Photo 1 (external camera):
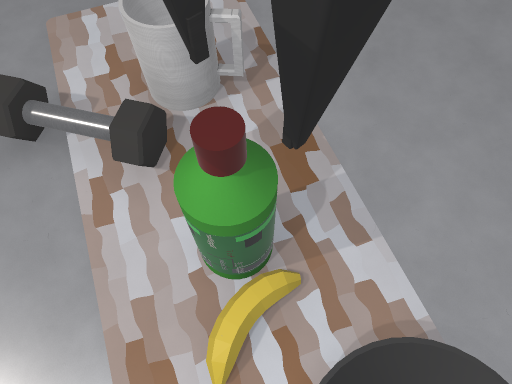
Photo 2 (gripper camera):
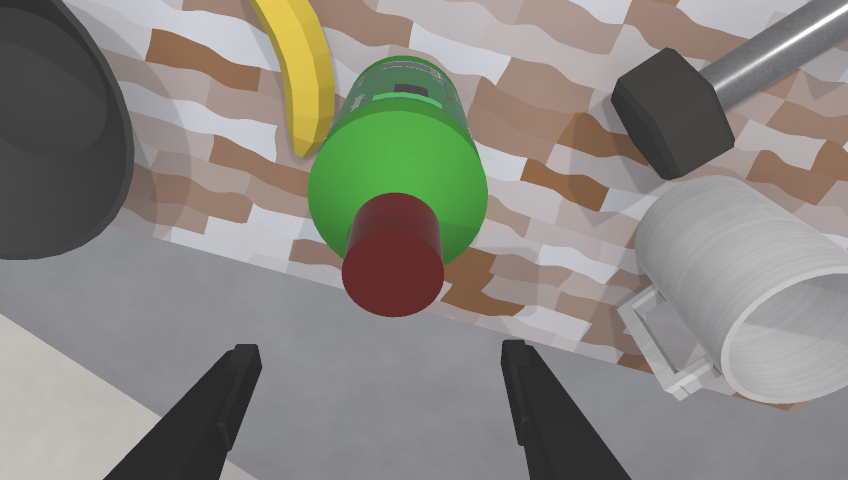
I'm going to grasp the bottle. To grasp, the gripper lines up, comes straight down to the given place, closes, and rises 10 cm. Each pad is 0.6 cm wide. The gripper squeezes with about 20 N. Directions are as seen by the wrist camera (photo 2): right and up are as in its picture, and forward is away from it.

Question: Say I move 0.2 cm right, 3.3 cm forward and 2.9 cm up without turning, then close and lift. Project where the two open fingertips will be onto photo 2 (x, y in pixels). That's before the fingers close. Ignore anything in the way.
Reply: [299, 244] and [491, 241]

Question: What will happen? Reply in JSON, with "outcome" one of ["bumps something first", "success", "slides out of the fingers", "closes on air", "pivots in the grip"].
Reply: {"outcome": "success"}
